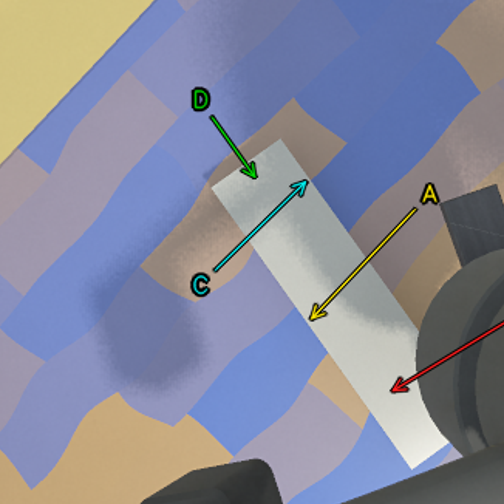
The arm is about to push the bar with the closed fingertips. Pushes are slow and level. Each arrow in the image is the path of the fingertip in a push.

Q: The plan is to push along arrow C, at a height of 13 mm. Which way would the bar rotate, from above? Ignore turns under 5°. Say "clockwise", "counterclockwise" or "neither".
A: clockwise
